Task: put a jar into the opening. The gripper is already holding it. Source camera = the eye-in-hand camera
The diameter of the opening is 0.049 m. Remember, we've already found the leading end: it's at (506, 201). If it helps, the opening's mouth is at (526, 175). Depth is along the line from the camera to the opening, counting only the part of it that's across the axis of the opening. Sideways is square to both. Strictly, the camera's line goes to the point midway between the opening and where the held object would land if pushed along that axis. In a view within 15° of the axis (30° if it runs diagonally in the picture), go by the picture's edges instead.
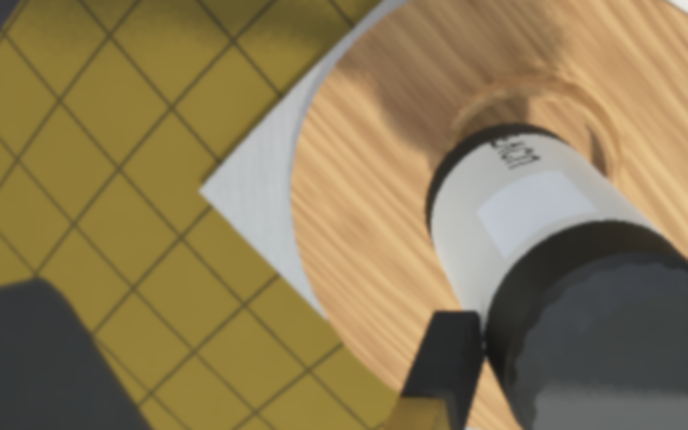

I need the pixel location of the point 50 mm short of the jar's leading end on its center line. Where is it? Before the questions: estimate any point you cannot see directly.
(565, 284)
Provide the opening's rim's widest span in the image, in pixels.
159 px
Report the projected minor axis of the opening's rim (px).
147 px
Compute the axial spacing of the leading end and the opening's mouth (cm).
4.05 cm
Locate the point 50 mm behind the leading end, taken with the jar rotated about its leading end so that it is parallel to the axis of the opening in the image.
(467, 293)
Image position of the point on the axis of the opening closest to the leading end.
(504, 230)
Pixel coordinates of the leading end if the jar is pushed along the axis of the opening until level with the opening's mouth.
(529, 150)
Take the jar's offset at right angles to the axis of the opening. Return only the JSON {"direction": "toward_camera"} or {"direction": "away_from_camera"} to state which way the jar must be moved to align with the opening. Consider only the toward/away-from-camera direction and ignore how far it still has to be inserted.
{"direction": "away_from_camera"}
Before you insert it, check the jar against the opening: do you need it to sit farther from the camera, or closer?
Farther
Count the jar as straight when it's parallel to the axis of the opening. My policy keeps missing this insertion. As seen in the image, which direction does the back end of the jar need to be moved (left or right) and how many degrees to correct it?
Left, 21.8 degrees
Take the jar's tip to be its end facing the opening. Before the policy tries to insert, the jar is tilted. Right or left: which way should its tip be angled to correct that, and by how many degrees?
Right, 21.8 degrees
